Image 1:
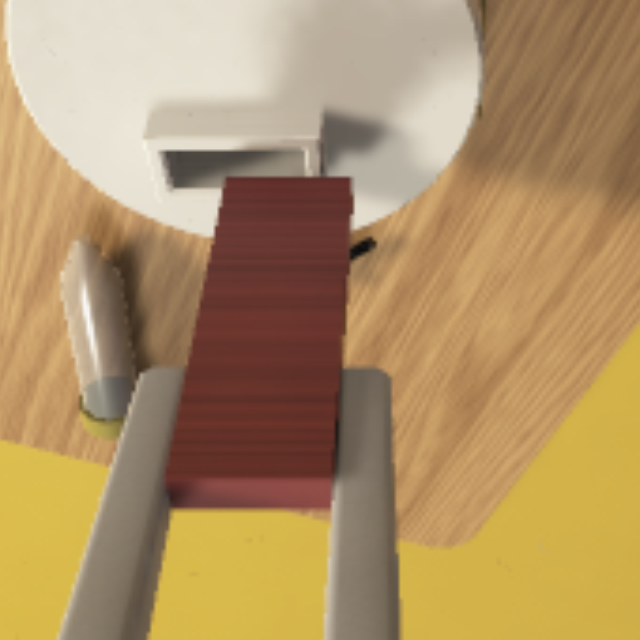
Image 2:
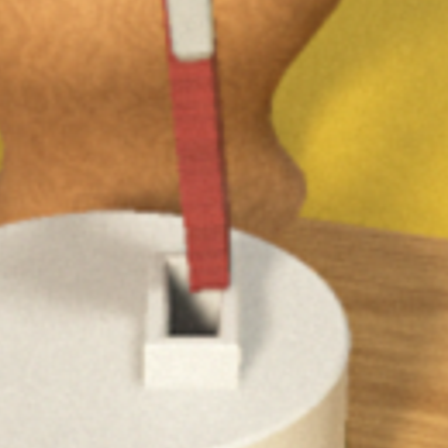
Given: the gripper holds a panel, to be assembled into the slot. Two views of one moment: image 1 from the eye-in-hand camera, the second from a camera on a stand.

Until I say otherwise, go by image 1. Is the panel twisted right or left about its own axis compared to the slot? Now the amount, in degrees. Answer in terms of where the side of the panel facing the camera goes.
right, 1 degree
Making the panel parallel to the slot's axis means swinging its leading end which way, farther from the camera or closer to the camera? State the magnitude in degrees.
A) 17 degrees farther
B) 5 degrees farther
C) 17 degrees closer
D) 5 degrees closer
D
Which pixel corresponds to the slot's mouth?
(236, 172)
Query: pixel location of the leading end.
(290, 190)
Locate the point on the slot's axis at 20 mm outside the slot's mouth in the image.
(224, 259)
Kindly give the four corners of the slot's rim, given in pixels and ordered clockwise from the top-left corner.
(163, 153), (303, 152), (307, 189), (172, 191)
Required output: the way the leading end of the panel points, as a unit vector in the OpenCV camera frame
[0.00, -0.69, 0.72]
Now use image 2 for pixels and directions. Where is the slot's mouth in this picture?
(193, 296)
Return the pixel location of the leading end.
(211, 258)
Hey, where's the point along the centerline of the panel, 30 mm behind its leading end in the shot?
(196, 85)
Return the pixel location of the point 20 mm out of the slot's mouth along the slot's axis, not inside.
(195, 180)
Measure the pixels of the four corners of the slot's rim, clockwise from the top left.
(169, 259), (220, 259), (219, 335), (165, 335)
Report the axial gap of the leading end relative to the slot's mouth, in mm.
2 mm
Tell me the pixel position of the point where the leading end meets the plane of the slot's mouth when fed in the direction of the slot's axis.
(211, 268)
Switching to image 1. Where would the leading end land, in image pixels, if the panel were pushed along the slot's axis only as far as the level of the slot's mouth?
(290, 183)
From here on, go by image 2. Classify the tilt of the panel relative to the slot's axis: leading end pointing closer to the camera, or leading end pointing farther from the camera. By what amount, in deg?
0 degrees
